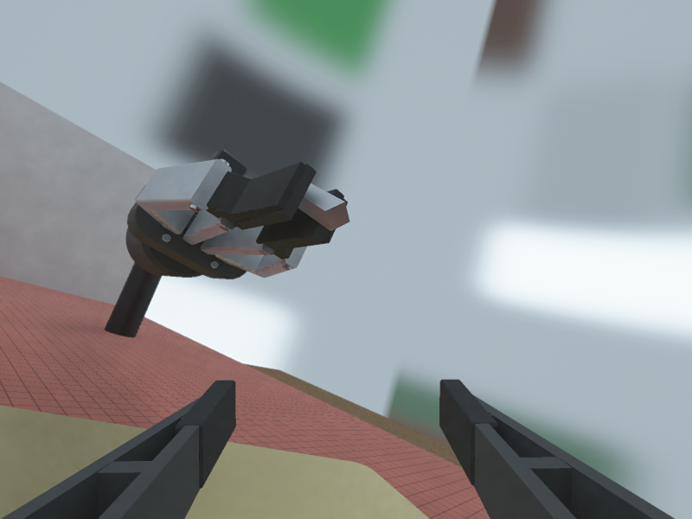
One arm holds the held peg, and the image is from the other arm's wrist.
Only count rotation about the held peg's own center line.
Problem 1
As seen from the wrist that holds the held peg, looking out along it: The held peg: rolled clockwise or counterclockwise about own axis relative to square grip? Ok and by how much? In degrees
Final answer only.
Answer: 32 degrees counterclockwise
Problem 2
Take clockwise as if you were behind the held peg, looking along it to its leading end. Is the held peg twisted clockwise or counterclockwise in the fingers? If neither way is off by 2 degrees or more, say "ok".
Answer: counterclockwise
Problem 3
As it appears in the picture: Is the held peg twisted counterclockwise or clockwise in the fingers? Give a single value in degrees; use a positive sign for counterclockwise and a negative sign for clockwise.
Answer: -32
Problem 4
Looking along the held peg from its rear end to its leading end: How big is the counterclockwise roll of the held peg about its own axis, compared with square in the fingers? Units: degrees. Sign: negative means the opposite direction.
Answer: +32
